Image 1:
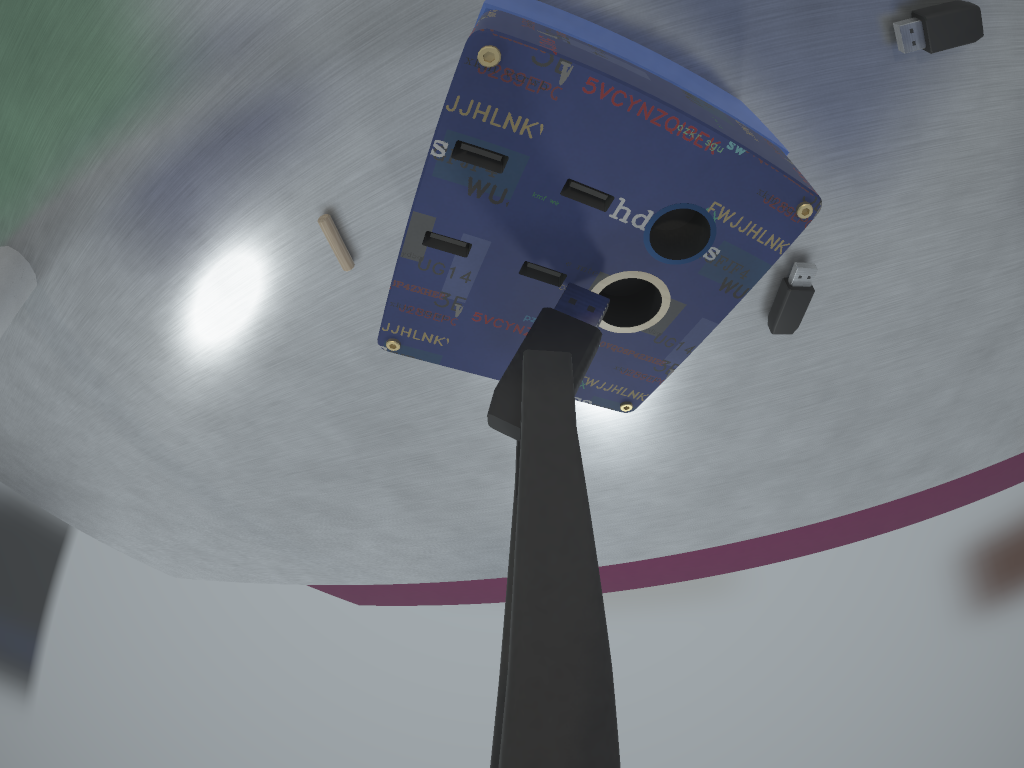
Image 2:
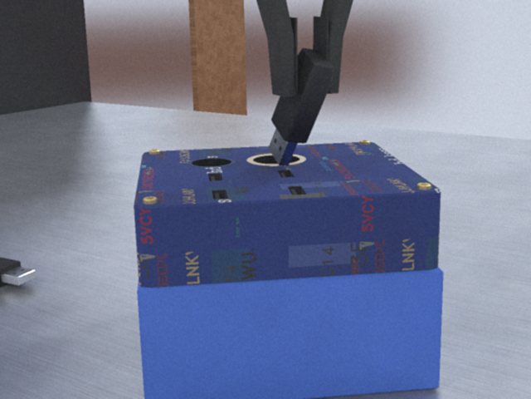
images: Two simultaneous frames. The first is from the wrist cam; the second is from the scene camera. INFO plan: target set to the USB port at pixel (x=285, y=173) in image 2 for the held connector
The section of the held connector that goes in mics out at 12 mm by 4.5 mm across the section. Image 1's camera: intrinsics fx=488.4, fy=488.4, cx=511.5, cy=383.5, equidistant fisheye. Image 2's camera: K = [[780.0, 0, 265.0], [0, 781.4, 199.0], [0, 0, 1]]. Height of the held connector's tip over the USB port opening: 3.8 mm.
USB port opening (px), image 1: (543, 274)
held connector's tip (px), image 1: (588, 295)
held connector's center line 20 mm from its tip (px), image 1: (558, 351)
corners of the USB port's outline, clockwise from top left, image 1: (524, 260), (567, 274), (560, 287), (518, 273)
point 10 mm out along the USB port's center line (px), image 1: (543, 299)
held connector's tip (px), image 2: (278, 157)
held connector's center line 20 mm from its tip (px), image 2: (295, 114)
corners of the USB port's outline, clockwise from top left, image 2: (277, 170), (289, 169), (294, 176), (281, 177)
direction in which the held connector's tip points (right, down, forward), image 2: [-0.32, 0.79, 0.52]
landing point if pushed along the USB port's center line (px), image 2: (278, 166)
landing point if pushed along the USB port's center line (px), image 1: (587, 285)
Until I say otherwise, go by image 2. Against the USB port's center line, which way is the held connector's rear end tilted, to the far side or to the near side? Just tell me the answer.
near side
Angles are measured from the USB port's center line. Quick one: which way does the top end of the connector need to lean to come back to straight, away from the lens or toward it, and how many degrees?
Away from the lens, 18°
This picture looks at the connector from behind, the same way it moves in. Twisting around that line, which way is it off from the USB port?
Counterclockwise.
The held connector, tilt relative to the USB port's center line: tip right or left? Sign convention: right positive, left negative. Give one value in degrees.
-20
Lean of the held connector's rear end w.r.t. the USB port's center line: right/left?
right
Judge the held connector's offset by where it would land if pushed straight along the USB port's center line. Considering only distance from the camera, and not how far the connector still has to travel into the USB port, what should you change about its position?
Move it closer to the camera
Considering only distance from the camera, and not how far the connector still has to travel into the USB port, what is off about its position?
It is too far from the camera
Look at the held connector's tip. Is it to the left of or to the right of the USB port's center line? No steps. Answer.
left
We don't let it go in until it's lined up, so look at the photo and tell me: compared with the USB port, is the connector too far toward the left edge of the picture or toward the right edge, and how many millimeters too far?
Toward the left edge, 2.9 mm
